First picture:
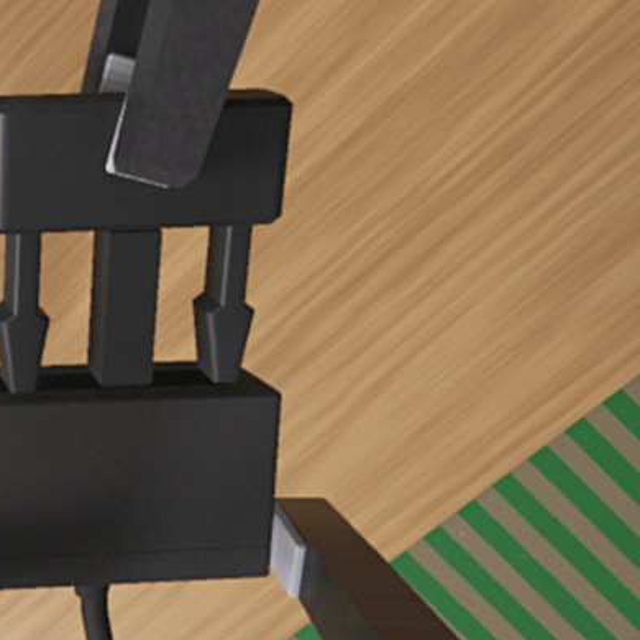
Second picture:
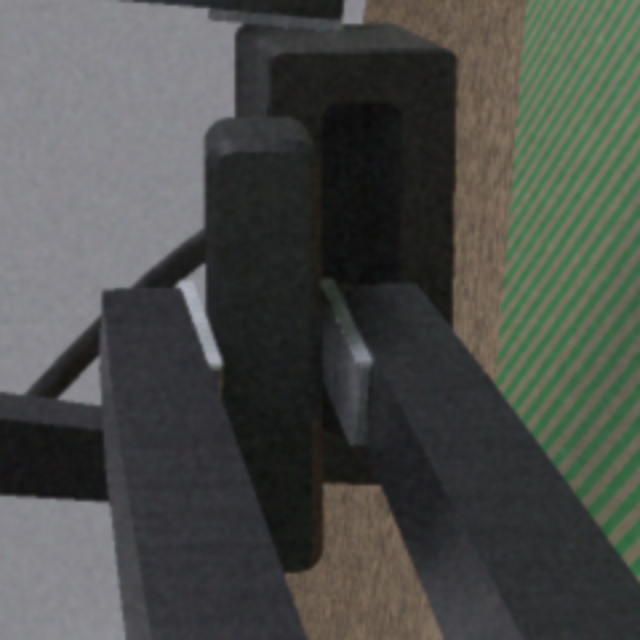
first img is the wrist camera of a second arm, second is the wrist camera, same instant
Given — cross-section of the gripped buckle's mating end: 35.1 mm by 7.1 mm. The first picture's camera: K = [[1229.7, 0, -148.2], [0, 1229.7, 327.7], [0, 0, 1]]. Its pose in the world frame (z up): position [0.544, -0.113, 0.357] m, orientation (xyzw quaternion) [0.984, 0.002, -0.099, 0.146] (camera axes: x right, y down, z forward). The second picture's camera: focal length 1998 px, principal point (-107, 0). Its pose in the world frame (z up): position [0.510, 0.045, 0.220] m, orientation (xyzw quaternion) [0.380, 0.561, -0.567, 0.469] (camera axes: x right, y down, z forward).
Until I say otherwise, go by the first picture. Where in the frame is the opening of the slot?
(98, 380)

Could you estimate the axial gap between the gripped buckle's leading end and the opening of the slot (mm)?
4

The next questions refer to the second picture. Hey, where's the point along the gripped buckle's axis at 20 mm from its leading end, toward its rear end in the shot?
(258, 312)

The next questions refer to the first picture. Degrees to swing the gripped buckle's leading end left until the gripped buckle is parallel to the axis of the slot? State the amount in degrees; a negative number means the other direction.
-1

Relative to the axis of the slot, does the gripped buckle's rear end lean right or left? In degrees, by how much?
1 degree right

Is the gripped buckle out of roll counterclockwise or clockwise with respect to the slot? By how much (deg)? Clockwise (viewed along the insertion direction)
1 degree counterclockwise

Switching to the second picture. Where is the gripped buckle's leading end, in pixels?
(252, 269)

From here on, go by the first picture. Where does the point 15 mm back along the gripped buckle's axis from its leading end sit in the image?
(125, 273)

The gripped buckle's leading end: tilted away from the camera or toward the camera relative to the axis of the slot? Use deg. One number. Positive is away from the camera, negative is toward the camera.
6

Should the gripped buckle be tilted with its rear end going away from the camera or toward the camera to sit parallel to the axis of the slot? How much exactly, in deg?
6 degrees away

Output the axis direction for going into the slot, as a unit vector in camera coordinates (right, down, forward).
[0.01, 0.97, 0.23]

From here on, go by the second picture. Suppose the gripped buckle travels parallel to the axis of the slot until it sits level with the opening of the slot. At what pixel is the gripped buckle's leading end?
(247, 261)

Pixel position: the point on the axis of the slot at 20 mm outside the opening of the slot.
(399, 314)

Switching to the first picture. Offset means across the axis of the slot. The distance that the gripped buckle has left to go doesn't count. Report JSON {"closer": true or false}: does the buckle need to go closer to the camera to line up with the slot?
{"closer": false}

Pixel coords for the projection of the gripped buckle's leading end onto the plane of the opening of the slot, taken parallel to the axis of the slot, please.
(117, 404)

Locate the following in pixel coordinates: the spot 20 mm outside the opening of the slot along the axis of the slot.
(103, 246)

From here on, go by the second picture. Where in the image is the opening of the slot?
(360, 269)

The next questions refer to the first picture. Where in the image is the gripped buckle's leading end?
(118, 377)

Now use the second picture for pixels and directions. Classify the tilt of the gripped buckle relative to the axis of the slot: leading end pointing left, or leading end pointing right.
Right

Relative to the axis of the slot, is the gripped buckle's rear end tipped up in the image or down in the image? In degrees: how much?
1 degree up

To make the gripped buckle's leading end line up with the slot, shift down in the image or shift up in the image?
Down

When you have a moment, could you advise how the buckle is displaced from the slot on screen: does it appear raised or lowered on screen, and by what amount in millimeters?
Raised, 1 mm
